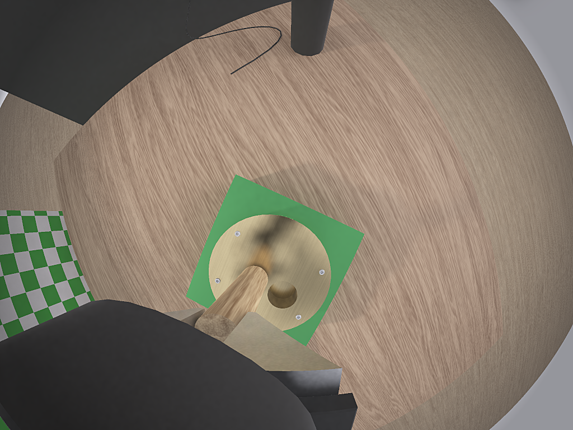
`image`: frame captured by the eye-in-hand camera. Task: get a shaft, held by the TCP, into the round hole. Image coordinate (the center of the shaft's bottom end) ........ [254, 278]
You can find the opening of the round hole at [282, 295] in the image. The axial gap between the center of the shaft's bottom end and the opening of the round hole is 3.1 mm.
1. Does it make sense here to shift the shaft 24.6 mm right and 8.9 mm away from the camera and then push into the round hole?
No. Tilt the shaft's tail end 2.2 degrees right, pivoting on its leading end. Then make that move, and slide it straight in.
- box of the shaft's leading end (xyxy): [241, 265, 267, 291]
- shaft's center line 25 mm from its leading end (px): [248, 288]
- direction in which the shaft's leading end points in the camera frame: [0.04, 0.00, 1.00]
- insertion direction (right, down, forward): [0.00, 0.00, 1.00]
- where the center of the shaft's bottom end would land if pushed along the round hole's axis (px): [255, 277]
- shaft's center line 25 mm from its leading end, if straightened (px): [249, 288]
